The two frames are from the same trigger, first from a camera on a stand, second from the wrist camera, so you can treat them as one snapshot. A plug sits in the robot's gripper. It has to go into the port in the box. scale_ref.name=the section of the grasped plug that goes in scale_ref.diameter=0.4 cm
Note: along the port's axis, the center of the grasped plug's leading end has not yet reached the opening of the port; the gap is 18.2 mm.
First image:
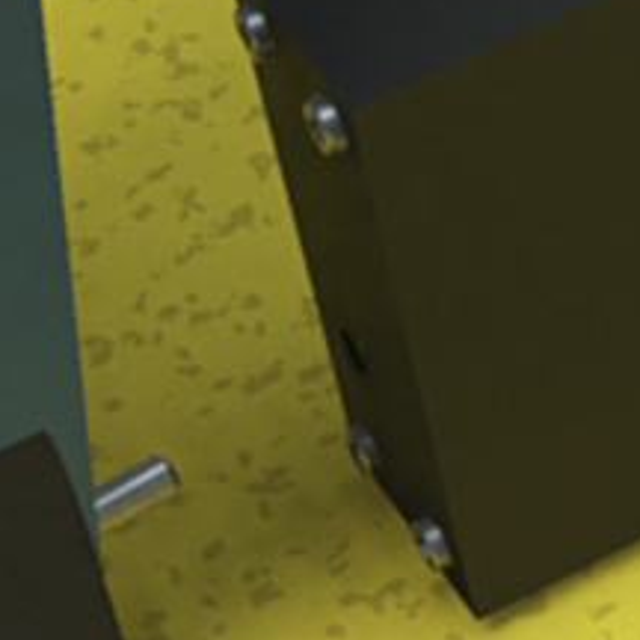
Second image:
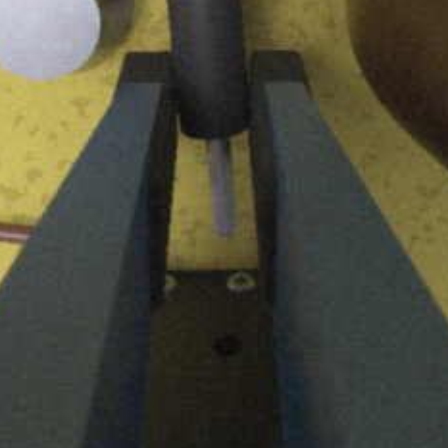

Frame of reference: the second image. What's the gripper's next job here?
Swing the plug's rear end 5.1° right, pivoting on its tip. Move the plug 3.3 mm towards the camera. Then slide it straight in.
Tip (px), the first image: (171, 470)
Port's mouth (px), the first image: (353, 351)
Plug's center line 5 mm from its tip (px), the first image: (120, 499)
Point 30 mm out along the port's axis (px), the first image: (34, 503)
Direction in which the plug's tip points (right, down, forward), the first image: [0.79, -0.48, 0.38]
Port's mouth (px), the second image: (227, 346)
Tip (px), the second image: (225, 231)
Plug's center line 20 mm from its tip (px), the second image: (214, 112)
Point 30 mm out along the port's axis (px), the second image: (228, 173)
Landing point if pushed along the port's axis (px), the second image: (225, 332)
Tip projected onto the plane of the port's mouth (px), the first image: (361, 379)

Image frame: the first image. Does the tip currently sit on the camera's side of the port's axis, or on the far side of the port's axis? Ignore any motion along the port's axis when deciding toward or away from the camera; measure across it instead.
Far side

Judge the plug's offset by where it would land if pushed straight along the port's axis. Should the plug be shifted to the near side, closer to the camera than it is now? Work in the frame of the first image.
Yes
